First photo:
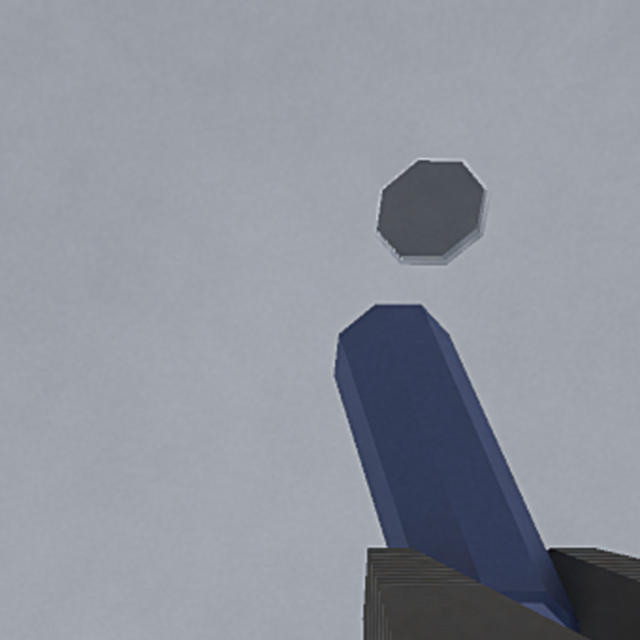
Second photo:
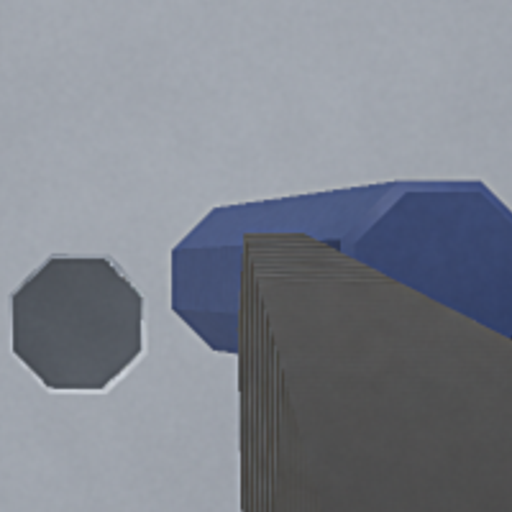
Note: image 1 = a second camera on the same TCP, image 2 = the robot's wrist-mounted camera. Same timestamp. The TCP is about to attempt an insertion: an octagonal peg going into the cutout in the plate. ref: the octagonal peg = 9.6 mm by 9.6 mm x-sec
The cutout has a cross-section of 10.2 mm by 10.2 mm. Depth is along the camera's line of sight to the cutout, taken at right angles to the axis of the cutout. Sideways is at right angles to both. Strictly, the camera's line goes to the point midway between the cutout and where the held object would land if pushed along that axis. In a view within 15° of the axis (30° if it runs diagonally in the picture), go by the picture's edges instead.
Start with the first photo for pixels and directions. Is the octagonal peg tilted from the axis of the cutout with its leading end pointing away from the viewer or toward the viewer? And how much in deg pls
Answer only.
0°
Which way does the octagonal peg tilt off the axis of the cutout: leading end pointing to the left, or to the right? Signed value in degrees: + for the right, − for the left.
+1
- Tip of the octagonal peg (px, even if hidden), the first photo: (389, 351)
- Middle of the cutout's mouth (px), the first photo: (432, 212)
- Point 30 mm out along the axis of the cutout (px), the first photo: (503, 347)
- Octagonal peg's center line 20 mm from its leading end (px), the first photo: (433, 467)
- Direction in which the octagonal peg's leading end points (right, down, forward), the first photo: [0.01, -0.58, 0.81]
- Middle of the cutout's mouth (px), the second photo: (78, 324)
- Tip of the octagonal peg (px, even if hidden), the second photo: (241, 279)
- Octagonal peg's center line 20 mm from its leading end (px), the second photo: (314, 279)
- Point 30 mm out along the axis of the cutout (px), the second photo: (143, 338)
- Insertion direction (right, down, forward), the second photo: [0.00, -0.03, 1.00]
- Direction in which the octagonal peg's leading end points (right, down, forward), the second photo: [-0.01, -0.02, 1.00]
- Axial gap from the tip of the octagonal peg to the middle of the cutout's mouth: 23.1 mm
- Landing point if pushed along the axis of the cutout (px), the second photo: (179, 275)
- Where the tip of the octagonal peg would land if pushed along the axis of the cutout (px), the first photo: (348, 249)
